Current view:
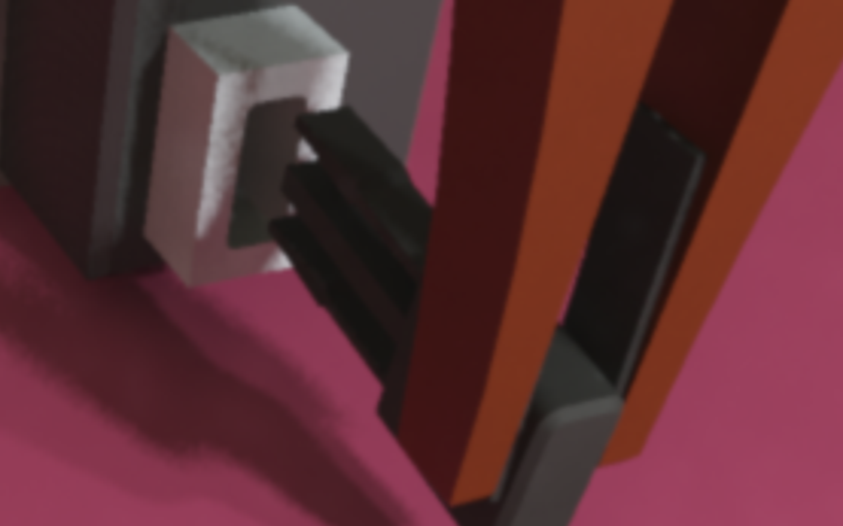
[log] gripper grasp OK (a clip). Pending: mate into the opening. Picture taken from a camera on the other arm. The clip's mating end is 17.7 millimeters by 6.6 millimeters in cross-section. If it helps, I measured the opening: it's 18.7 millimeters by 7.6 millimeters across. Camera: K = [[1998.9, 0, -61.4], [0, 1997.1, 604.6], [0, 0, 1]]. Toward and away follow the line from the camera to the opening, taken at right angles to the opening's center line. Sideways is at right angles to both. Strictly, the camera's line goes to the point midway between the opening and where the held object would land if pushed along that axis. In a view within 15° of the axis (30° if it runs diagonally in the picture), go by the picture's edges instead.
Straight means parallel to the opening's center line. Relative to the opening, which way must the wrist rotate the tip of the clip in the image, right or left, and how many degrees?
Left, 5 degrees
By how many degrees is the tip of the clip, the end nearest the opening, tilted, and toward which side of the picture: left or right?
5° to the right
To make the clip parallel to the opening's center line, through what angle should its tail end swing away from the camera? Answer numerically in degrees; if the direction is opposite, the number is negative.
-5
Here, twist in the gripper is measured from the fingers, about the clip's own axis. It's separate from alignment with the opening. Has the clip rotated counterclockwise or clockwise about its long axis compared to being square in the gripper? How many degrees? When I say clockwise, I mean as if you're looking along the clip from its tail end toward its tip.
0 deg
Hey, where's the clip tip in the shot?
(307,169)
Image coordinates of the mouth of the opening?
(266,174)
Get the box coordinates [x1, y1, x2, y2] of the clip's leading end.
[266, 104, 350, 231]
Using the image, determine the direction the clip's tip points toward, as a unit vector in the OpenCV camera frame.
[-0.36, -0.73, 0.58]
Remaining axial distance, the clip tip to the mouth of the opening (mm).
3 mm
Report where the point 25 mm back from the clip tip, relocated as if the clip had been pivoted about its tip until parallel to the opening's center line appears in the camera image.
(429,292)
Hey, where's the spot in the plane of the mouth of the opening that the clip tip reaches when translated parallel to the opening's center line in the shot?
(293,155)
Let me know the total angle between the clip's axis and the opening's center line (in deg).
7
